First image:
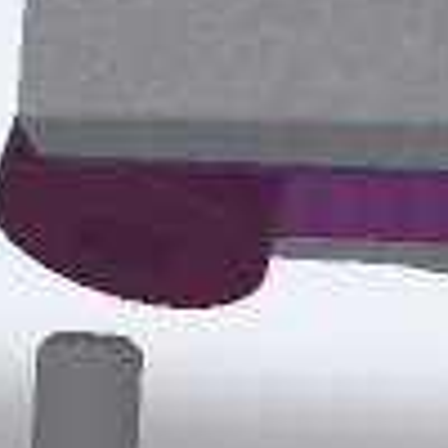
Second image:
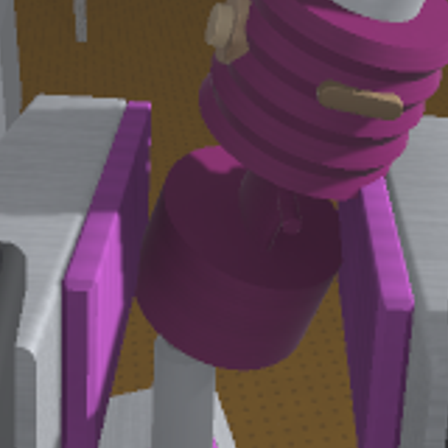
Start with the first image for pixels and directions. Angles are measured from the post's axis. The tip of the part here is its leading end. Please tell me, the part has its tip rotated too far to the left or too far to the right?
Too far to the left.

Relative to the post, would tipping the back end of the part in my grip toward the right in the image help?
No

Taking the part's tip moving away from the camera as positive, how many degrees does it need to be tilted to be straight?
16°

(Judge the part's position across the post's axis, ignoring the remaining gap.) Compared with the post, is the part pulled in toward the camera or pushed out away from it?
Pushed out

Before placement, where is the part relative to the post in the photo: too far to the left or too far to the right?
It's too far to the right.

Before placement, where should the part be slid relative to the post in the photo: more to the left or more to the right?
It should be slid more to the left.
